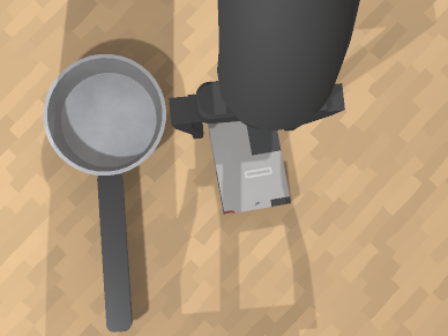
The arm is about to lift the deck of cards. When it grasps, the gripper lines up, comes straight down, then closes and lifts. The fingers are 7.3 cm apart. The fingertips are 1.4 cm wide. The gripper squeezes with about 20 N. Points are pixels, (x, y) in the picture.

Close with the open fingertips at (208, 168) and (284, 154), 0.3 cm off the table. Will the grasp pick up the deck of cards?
Yes.
